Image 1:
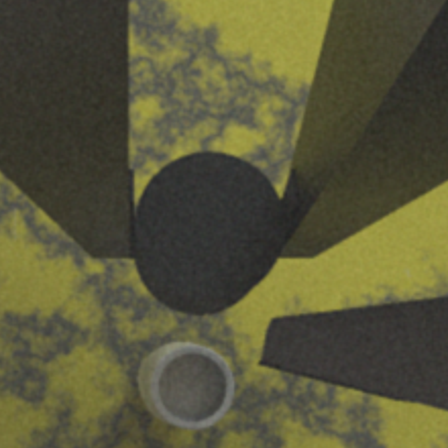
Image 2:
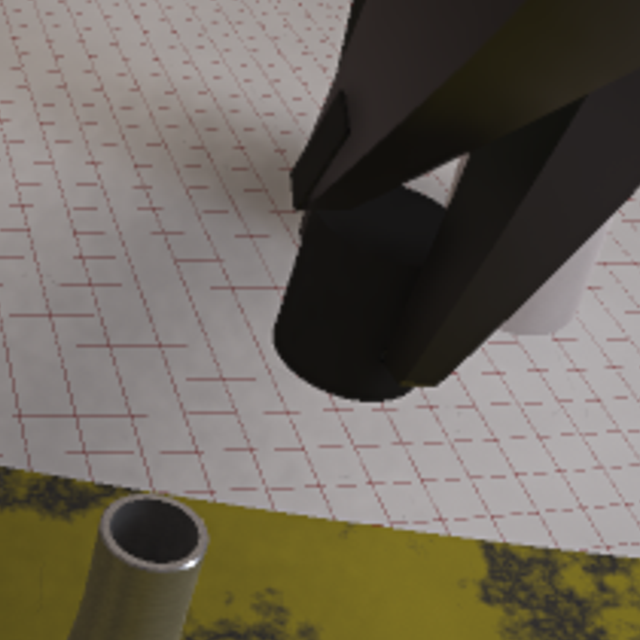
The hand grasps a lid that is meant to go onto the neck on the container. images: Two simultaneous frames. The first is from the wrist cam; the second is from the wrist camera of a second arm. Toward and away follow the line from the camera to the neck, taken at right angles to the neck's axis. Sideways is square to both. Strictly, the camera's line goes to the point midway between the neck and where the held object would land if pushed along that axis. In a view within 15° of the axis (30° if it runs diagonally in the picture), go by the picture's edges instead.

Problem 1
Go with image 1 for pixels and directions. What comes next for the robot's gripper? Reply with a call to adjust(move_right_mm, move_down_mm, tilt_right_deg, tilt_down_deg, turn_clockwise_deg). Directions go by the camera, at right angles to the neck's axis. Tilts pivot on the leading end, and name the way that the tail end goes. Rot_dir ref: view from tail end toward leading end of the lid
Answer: adjust(1.0, 26.3, 0, 3, 0)
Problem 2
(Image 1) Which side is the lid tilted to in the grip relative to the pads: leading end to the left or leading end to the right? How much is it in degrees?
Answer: 0°
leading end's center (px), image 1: x=198, y=250
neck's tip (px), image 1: x=192, y=387
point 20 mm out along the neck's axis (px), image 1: x=199, y=389
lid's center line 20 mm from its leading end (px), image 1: x=207, y=230
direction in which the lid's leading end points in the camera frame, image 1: [0.00, 0.17, 0.98]
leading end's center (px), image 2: x=346, y=353
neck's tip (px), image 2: x=154, y=530
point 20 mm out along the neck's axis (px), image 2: x=177, y=441
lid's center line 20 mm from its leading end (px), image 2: x=384, y=247
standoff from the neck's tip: 35 mm
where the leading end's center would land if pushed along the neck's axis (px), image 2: x=294, y=510
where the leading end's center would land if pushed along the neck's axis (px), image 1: x=187, y=269
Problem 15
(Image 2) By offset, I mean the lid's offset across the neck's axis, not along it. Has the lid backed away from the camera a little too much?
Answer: Yes
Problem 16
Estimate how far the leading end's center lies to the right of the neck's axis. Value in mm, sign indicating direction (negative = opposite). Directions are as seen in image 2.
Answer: 22
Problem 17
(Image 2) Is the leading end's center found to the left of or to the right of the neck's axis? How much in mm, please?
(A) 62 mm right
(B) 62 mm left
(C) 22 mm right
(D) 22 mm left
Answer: C
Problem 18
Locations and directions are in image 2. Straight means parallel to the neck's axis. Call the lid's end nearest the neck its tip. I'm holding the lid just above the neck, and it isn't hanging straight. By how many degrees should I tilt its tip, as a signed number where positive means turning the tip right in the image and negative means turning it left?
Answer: 2°
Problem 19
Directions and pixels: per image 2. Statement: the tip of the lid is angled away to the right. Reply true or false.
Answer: false
